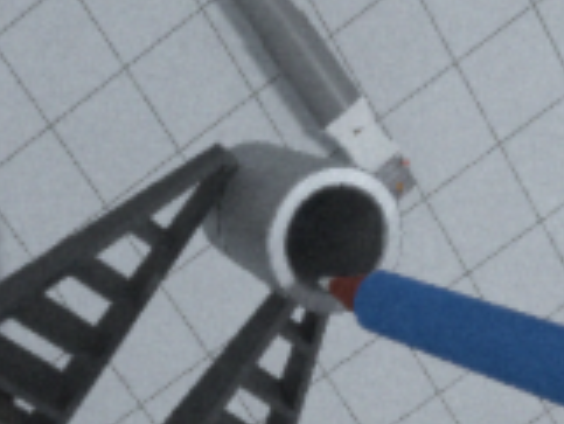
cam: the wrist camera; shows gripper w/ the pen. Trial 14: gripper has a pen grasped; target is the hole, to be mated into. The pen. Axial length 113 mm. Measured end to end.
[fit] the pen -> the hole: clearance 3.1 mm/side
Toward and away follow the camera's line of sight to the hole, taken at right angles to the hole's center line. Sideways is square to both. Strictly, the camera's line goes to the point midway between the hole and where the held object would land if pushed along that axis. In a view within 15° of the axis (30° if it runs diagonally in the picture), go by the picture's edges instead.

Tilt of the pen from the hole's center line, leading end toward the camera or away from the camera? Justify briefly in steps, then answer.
Leading end at [321, 281]
30 mm back along its center line: [466, 331]
If it were straight, that would be at [406, 331]
The difference has a component of 57.2 px away from the camera
At about 7.84 px/mm, that's 57.2 / 7.84 = 7.3 mm
Its back end leans asin(7.3 / 30) = 14° that way, so its leading end points toward the camera
=> Toward
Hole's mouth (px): [336, 241]
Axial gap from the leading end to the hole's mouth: 0.3 mm
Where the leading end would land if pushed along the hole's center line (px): [320, 281]
